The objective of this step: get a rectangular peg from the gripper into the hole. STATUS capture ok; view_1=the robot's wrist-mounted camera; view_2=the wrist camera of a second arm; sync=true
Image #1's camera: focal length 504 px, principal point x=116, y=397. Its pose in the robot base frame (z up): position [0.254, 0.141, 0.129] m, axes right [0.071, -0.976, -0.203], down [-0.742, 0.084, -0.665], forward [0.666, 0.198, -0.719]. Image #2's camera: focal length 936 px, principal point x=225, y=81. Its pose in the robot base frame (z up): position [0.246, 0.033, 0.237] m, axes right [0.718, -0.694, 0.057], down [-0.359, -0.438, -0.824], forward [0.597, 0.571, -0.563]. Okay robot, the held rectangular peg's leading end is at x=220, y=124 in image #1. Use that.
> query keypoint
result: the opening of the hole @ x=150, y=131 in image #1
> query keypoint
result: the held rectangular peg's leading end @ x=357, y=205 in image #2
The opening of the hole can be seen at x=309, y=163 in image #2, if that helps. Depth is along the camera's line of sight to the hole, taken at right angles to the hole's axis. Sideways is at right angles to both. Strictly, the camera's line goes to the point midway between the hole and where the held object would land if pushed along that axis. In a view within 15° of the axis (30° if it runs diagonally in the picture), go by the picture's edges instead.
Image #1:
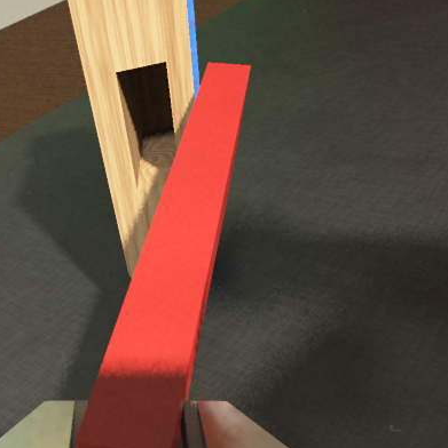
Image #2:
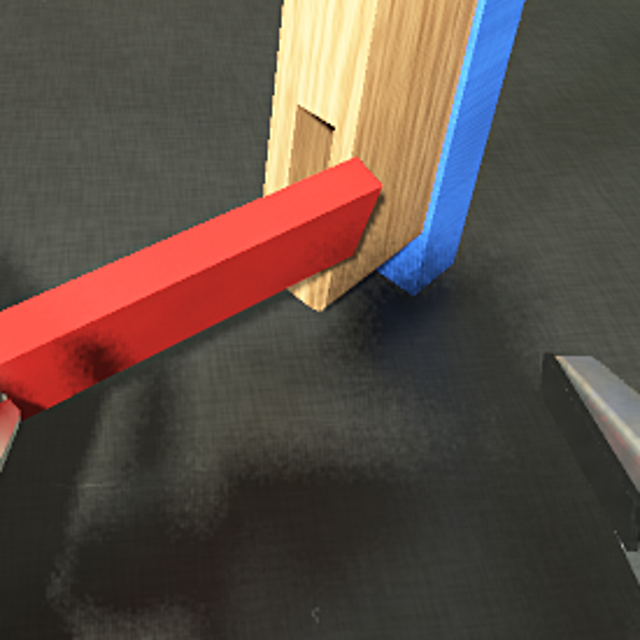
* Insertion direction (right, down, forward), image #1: [0.07, -0.74, 0.67]
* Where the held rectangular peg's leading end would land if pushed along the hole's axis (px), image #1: x=220, y=120
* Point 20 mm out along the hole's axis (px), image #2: x=258, y=194
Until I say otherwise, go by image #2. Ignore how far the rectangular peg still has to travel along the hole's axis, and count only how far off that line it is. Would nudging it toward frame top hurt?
No
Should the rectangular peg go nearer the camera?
No
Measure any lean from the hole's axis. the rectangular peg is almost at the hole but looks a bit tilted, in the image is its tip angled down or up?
its tip is angled down.
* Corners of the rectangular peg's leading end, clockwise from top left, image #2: x=360, y=160, x=382, y=184, x=354, y=248, x=335, y=225
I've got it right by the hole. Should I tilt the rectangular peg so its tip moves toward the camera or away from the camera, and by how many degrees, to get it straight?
Tip away from the camera, 7°
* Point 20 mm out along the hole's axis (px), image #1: x=148, y=161
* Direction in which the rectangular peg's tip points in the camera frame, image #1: [0.24, -0.76, 0.60]
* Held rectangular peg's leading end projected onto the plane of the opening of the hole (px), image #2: x=364, y=200
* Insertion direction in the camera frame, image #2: [0.72, -0.36, 0.60]
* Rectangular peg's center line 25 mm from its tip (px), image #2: x=280, y=241
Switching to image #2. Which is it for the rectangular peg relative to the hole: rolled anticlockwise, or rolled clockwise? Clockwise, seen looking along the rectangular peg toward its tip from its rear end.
Clockwise
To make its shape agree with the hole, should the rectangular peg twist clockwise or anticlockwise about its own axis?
Anticlockwise
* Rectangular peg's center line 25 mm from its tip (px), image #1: x=209, y=168
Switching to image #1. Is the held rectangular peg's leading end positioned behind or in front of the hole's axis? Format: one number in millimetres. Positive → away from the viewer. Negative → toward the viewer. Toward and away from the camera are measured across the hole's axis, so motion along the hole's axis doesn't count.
-0.6
